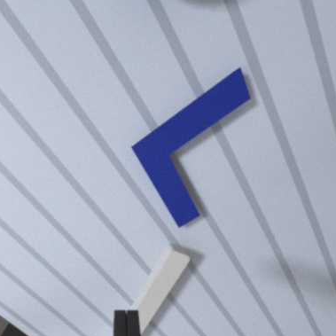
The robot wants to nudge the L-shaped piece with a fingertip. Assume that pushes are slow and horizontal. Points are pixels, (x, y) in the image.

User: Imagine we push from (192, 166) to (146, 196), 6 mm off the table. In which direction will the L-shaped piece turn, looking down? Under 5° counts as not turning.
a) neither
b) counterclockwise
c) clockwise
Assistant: c
